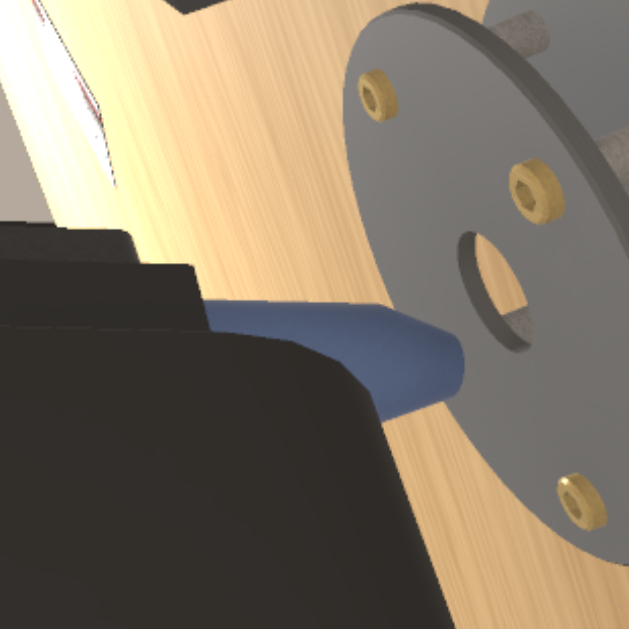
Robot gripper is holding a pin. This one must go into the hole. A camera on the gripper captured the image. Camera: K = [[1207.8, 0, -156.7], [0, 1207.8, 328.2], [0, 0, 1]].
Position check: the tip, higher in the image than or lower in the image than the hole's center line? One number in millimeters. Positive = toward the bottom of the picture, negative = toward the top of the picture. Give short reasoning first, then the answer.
Tip at (447, 365), hole at (493, 292)
Gap along the axis ≈ 7.8 mm
Pushed straight in, it lands at (517, 338)
Its miss has a component of 52.2 px toward the bottom of the picture
Scale that way ≈ 9.3 px/mm
Offset = 52.2 / 9.3 = 5.6 mm
=> 5.6
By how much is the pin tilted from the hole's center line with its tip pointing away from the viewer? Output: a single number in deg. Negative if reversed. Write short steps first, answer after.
If it were straight, the pin would be seen about 73° from end-on
It's seen about 63° from end-on
Its back end leans 73 - 63 = 10° toward the viewer, so its tip points away from the viewer
=> 10
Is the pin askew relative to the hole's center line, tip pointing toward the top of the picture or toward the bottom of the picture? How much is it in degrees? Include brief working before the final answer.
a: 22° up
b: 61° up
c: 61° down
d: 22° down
Tip at (447, 365)
10 mm back along its center line: (356, 363)
If it were straight, that would be at (359, 399)
The difference has a component of 34.7 px toward the top of the picture
At about 9.24 px/mm, that's 34.7 / 9.24 = 3.8 mm
Its back end leans asin(3.8 / 10) = 22° that way, so its tip points toward the bottom of the picture
=> d
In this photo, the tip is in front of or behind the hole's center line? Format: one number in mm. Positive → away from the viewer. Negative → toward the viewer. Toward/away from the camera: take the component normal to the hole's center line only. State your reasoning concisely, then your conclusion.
Tip at (447, 365), hole at (493, 292)
Gap along the axis ≈ 7.8 mm
Pushed straight in, it lands at (517, 338)
Its miss has a component of 0.9 px toward the viewer
Scale that way ≈ 3.54 px/mm
Offset = 0.9 / 3.54 = 0.3 mm
=> -0.3
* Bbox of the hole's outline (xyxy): [457, 231, 532, 353]
